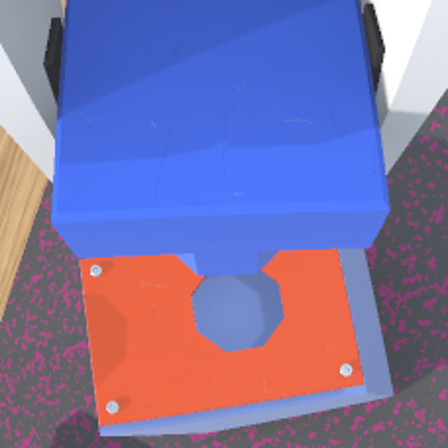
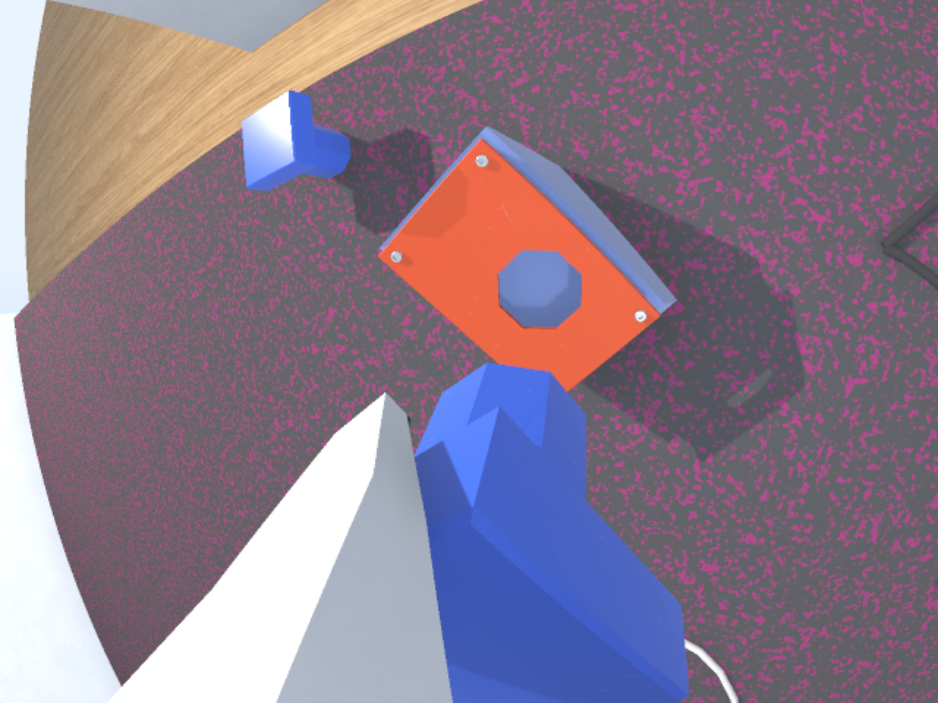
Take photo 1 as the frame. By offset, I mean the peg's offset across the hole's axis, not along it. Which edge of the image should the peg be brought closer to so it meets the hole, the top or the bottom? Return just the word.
bottom
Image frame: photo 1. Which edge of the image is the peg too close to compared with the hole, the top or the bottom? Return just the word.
top
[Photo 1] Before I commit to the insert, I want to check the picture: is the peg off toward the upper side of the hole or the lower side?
It's off toward the upper side in the picture.
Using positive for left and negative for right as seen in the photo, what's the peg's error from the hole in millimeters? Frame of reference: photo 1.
+1.8 mm
